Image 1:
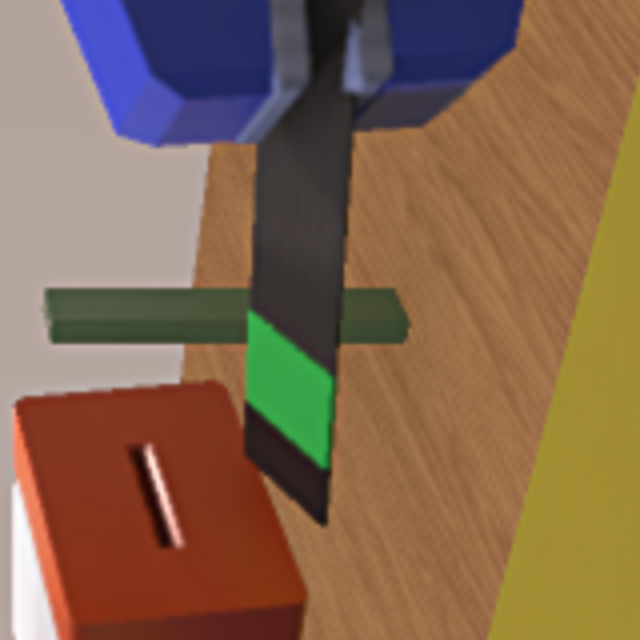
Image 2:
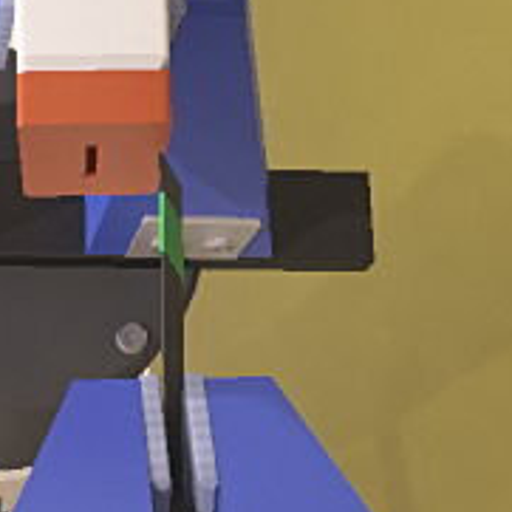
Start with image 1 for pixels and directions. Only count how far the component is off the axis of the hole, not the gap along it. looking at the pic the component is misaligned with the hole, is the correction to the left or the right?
to the left
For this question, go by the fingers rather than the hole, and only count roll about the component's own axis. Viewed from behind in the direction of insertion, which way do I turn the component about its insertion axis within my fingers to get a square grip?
Clockwise
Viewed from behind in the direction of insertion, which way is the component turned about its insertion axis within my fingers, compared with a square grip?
Anticlockwise
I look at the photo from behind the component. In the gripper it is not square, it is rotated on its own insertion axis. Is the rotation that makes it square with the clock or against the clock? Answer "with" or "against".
with
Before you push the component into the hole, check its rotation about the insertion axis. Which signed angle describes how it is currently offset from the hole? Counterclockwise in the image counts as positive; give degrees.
+16°
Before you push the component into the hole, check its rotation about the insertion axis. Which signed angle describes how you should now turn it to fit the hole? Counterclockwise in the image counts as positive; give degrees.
-16°
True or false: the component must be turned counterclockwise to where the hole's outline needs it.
False
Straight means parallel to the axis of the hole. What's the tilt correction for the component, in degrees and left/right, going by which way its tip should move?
3° left
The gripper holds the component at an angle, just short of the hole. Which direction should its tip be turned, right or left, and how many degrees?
Left, 3 degrees
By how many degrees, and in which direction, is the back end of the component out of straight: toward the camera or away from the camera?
5°, away from the camera
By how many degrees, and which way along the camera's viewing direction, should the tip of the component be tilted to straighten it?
5° away from the camera
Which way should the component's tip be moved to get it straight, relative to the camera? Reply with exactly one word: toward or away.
away
